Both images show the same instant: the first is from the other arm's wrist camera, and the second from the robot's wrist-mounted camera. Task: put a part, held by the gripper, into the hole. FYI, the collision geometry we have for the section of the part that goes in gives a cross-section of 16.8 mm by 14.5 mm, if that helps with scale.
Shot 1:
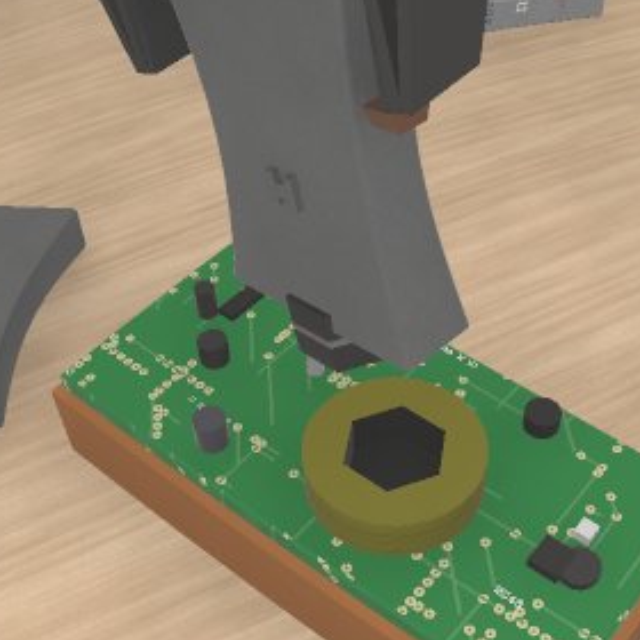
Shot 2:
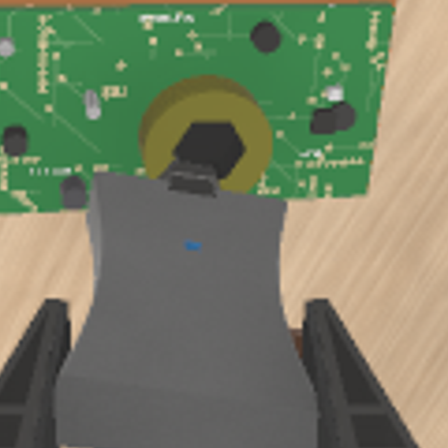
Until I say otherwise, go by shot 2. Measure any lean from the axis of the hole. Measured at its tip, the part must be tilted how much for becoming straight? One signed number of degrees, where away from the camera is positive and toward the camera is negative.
-5°
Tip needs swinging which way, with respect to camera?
Toward the camera.
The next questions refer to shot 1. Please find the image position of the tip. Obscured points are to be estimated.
(353, 339)
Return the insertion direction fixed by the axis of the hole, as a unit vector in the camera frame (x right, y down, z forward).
[-0.01, 0.64, 0.77]
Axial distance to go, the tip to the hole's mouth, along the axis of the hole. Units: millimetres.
18.6 mm
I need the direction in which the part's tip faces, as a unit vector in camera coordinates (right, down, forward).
[0.13, 0.72, 0.68]
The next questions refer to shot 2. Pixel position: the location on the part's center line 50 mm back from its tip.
(186, 356)
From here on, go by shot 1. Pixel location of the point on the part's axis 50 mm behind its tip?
(288, 35)
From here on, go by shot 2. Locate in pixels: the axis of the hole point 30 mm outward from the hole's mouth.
(240, 225)
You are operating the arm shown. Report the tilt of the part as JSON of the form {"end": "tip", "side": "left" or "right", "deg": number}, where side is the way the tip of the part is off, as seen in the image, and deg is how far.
{"end": "tip", "side": "right", "deg": 10}
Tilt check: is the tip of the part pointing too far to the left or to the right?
right
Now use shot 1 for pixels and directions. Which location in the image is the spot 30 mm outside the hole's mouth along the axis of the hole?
(395, 315)
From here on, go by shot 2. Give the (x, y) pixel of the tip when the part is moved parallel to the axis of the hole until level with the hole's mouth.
(171, 148)
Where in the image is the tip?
(186, 192)
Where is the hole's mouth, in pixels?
(209, 151)
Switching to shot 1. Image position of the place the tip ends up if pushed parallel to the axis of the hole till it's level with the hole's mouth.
(356, 416)
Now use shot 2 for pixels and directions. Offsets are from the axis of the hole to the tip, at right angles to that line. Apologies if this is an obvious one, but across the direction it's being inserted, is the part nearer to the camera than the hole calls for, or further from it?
nearer
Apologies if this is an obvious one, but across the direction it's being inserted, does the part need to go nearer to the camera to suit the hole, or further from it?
further
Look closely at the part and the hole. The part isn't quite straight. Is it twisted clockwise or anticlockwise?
clockwise
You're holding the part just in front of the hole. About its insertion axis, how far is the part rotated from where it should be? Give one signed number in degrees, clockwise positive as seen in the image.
+7°
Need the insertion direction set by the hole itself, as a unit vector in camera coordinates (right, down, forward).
[-0.19, -0.35, 0.92]
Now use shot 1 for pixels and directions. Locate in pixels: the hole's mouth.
(394, 447)
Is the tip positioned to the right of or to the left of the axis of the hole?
left
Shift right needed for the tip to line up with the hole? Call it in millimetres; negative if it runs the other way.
+6.2
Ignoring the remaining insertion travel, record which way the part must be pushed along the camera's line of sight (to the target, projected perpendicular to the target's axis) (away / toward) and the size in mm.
Toward, 6.6 mm
